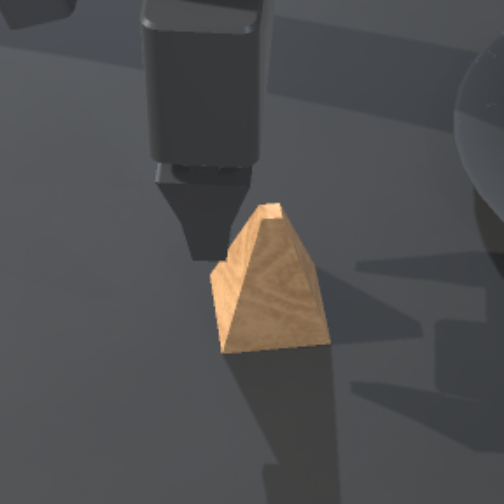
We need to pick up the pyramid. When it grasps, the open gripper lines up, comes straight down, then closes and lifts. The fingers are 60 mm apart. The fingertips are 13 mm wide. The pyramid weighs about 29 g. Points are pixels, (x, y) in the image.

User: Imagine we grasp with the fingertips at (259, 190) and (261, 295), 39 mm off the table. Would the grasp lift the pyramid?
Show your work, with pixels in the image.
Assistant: Way in: clear.
The fingers overlap it by 18 mm from their tips.
Width at the pads: 20 mm
Once gripped, the pads press on it about 20° from head-on.
Weight: about 29 g
Center of mass: (269, 280), 4 mm horizontally from the middle of where it's gripped
The pads can hold that.
Answer: Yes.
